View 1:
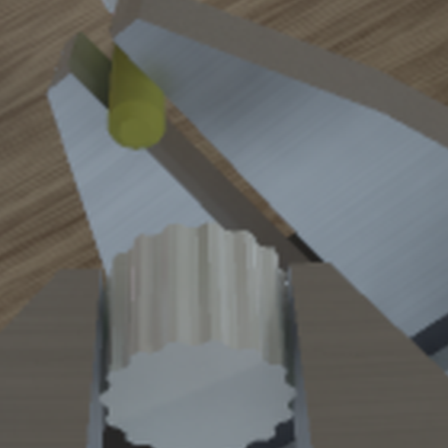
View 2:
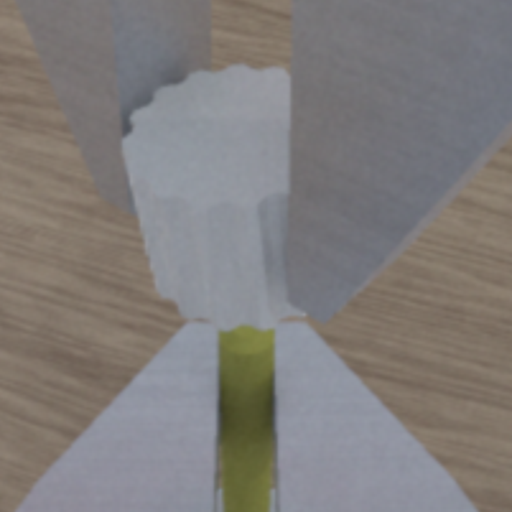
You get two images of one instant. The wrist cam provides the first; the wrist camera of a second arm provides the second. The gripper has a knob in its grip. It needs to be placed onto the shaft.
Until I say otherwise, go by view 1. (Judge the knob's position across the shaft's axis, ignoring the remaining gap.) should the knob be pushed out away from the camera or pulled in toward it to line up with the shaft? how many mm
pulled in toward the camera, 8 mm
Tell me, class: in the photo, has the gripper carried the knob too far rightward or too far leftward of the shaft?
It has carried it too far rightward.
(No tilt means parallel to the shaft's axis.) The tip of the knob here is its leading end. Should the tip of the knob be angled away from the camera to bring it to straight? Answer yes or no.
yes
